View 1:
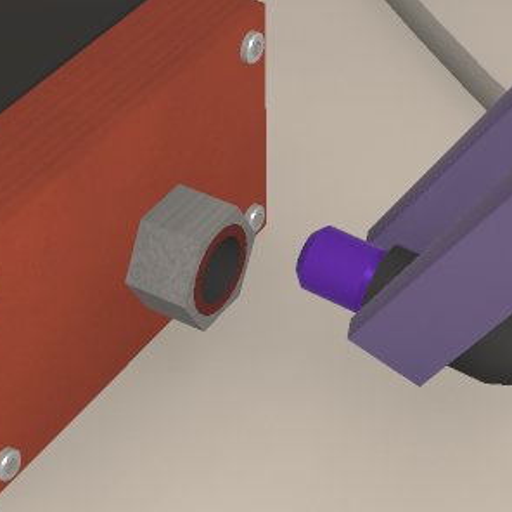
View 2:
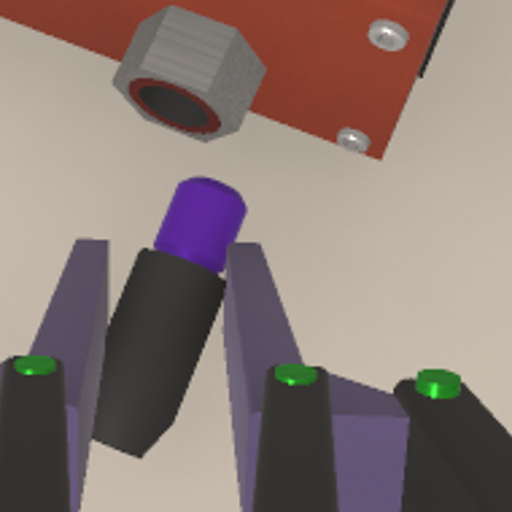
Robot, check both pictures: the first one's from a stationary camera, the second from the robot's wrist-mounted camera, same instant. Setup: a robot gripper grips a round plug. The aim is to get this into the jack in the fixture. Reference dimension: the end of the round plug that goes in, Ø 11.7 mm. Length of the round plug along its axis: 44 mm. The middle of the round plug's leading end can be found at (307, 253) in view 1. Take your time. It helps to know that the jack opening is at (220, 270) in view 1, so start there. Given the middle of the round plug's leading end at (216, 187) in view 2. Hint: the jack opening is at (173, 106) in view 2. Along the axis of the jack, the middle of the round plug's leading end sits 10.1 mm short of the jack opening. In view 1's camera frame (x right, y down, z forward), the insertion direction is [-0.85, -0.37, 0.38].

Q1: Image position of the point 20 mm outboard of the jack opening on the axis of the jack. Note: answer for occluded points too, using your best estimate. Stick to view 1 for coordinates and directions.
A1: (323, 311)
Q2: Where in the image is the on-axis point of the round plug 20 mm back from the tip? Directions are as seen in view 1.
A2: (412, 300)
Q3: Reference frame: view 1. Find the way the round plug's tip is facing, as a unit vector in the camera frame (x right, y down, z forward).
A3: [-0.86, -0.42, 0.29]
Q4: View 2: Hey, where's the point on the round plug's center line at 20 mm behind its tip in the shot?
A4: (169, 303)
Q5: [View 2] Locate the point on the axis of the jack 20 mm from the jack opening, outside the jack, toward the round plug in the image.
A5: (122, 213)
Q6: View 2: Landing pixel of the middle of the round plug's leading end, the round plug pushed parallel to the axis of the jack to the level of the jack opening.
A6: (241, 133)
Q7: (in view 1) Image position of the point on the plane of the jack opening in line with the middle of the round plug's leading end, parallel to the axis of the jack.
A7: (257, 233)
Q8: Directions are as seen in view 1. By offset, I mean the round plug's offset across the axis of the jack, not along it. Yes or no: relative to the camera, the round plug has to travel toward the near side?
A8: Yes
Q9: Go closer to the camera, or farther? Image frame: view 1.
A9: Closer.
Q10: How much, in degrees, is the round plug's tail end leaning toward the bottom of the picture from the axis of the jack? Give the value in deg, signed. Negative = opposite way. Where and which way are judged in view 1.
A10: 3
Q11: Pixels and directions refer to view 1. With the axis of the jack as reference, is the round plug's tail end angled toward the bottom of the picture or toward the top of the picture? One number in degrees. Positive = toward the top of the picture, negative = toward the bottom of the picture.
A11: -3
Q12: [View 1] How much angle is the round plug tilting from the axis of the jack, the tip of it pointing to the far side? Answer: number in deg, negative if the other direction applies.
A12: -5
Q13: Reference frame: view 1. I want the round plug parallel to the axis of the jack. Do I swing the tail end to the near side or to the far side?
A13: near side
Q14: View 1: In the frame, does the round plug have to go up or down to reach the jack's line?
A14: It has to go down in the frame.
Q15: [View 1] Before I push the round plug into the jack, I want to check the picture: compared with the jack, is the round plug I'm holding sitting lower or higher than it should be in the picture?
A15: higher
